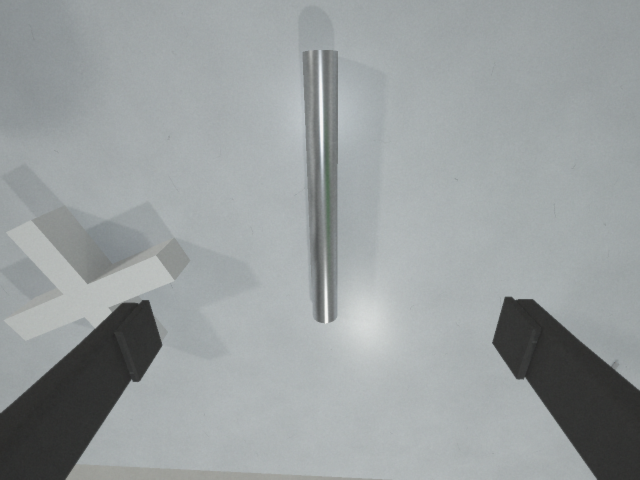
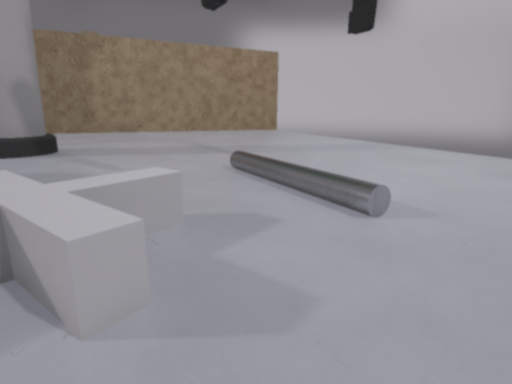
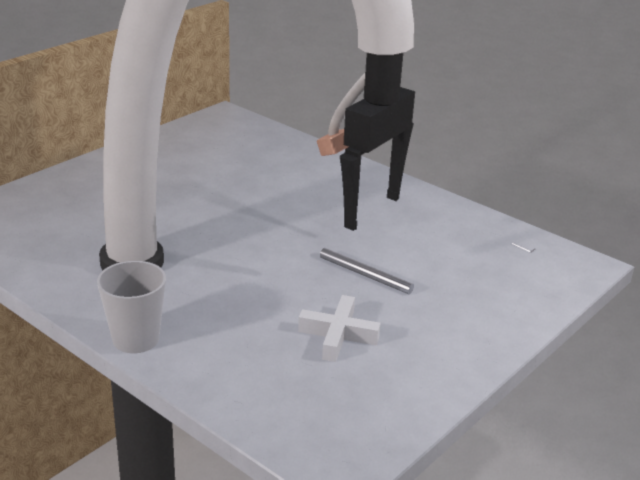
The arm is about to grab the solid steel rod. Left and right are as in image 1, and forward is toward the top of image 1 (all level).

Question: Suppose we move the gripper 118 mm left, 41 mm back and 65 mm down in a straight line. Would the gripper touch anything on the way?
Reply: No.
